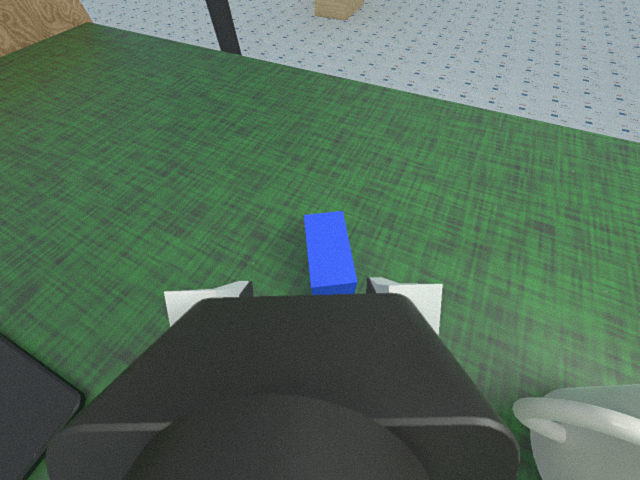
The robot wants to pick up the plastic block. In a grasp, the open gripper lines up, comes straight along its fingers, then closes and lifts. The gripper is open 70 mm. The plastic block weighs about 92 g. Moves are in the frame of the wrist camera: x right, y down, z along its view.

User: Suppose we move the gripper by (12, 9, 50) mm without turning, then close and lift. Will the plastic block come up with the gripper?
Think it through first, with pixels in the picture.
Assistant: Open fingertips: (284, 288) and (370, 286)
Their height above the table: 31 mm
Way in: clear.
The fingers overlap it by 7 mm from their tips.
Width at the pads: 36 mm
Once gripped, the pads press on it head-on.
Weight: about 92 g
Center of mass: (328, 256)
The pads can hold that.
Answer: Yes
